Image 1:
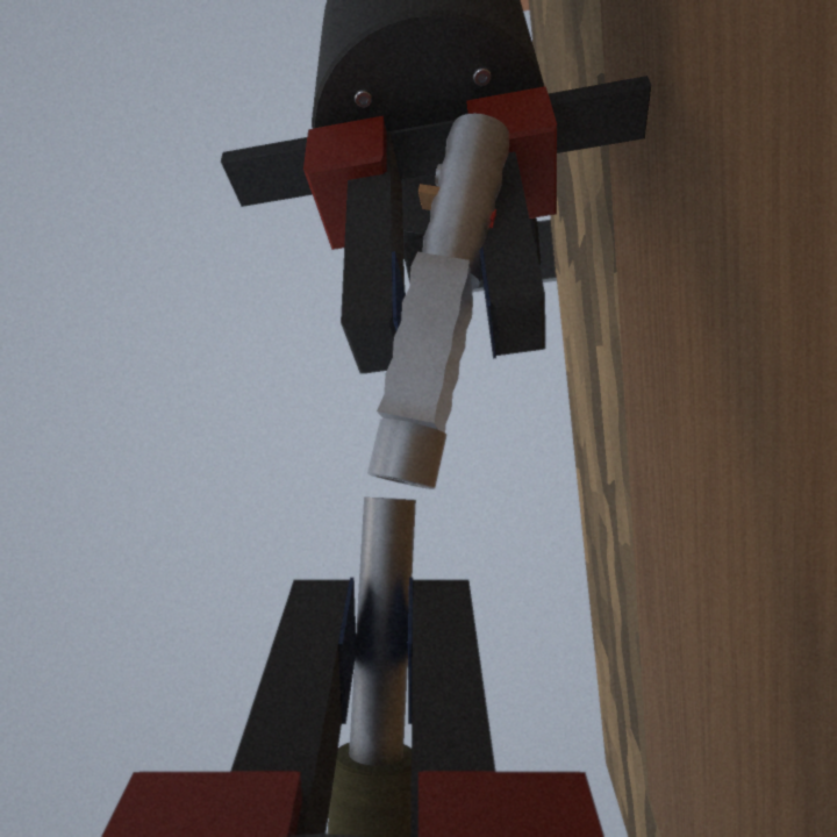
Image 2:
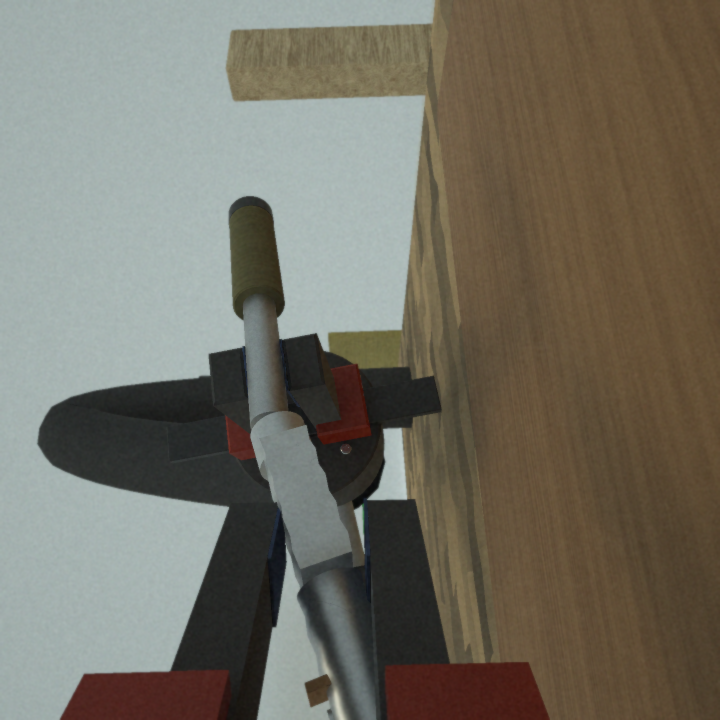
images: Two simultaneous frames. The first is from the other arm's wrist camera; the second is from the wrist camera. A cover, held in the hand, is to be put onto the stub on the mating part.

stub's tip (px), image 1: [390, 498]
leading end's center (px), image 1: [400, 482]
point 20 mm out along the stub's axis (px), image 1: [394, 410]
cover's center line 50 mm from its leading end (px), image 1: [447, 277]
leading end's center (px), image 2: [277, 430]
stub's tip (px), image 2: [270, 424]
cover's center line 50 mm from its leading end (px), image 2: [330, 587]
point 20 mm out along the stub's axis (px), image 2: [275, 481]
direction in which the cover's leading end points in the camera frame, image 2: [-0.34, -0.63, 0.70]
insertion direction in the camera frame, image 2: [-0.18, -0.70, 0.69]
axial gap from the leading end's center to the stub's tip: 4 mm
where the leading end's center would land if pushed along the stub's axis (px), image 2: [276, 419]
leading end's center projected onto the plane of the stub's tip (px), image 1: [400, 498]
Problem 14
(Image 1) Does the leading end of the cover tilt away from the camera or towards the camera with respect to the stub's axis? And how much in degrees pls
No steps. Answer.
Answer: towards, 2°
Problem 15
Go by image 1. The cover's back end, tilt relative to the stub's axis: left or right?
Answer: right
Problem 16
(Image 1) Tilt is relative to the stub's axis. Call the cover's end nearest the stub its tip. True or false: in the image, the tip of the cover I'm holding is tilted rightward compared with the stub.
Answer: False
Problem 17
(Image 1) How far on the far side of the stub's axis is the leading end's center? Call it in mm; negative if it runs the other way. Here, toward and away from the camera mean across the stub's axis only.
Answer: +1
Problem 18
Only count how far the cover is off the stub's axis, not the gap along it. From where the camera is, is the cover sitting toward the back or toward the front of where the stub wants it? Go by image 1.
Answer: back
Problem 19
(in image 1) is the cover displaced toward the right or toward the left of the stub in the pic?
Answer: toward the right
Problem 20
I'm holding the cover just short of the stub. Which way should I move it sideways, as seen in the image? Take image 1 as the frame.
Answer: Left.
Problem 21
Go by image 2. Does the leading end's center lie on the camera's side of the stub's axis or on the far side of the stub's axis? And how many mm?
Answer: camera's side, 2 mm
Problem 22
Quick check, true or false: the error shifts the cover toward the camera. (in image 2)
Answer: True
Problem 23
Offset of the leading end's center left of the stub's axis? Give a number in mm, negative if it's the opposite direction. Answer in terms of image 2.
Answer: -2
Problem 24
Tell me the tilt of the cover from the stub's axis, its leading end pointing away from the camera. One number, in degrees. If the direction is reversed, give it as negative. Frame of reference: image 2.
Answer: +4
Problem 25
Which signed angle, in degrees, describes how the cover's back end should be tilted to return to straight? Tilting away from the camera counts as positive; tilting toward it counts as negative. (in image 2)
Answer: +4°
